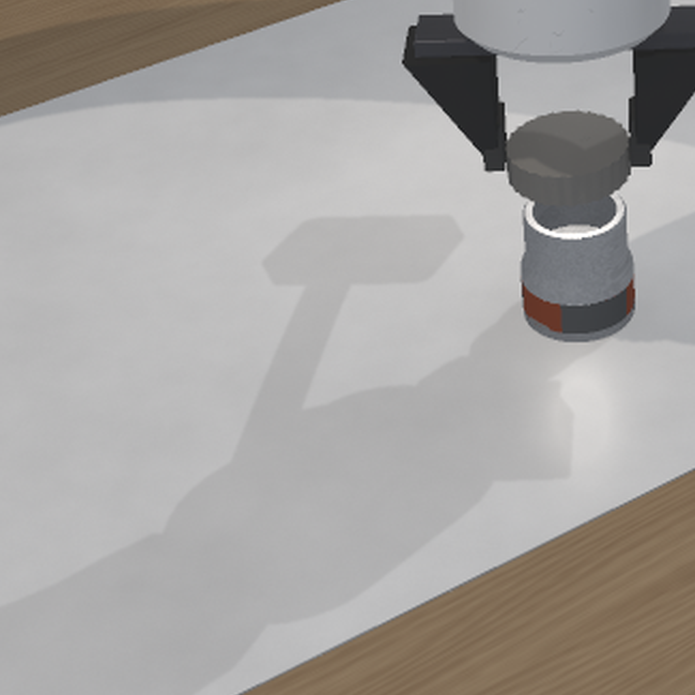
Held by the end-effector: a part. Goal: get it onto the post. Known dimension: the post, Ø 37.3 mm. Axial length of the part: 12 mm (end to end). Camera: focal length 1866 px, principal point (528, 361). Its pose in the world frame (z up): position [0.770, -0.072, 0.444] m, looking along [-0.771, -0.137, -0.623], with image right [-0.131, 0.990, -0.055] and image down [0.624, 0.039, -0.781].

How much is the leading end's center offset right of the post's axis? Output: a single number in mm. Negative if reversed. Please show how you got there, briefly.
Leading end at (569, 171), post at (574, 209)
Gap along the axis ≈ 21.6 mm
Pushed straight on, it lands at (572, 223)
Its miss has a component of 3.0 px left
Scale that way ≈ 2.81 px/mm
Offset = 3.0 / 2.81 = 1.1 mm
Answer: -1.1
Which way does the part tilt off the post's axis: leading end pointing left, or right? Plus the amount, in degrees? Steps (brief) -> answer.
Leading end at (569, 171)
10 mm back along its center line: (567, 147)
If it were straight, that would be at (568, 147)
The difference has a component of 0.8 px left
At about 2.91 px/mm, that's 0.8 / 2.91 = 0.3 mm
Its upper end leans asin(0.3 / 10) = 2° that way, so its leading end points right
Answer: right, 2 degrees
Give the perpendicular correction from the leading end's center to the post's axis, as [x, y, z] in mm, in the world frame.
[-8.4, -0.1, 0.0]
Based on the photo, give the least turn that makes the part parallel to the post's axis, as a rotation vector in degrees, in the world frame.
[-2, 0, 0]
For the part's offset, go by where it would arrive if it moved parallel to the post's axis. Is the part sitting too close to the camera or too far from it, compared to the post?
Too close
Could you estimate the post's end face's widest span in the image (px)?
100 px
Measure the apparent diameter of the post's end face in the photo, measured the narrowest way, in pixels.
55 px
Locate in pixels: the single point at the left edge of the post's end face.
(524, 212)
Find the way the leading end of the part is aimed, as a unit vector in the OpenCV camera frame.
[0.08, 0.78, 0.62]
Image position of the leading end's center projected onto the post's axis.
(571, 158)
